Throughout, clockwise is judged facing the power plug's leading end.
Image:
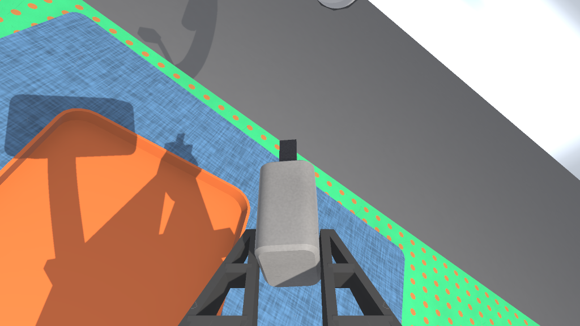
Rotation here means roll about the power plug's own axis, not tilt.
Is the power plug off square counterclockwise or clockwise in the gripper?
Clockwise
